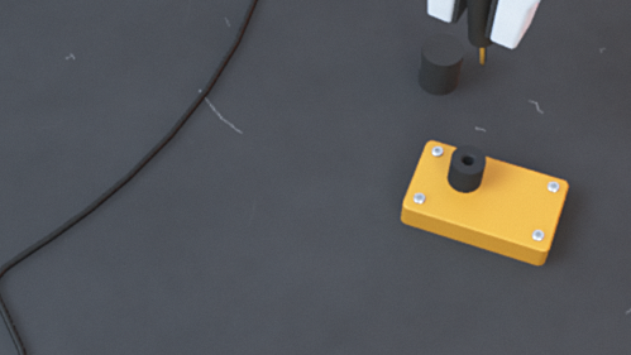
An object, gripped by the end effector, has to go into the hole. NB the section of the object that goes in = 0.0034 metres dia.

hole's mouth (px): (468, 159)
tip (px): (482, 66)
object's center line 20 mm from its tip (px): (481, 34)
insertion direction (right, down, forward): [-0.02, 0.53, 0.85]
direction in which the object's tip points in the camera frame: [0.13, 0.44, 0.89]
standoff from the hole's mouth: 27.4 mm
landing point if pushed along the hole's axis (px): (472, 112)
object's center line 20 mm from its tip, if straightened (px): (490, 30)

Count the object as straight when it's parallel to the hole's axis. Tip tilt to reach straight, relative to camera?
7.3° toward the camera.

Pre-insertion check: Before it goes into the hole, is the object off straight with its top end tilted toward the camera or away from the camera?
Its top end is tilted 7.3° toward the camera.

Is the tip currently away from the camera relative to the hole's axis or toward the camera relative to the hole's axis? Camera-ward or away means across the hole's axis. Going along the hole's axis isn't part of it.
away
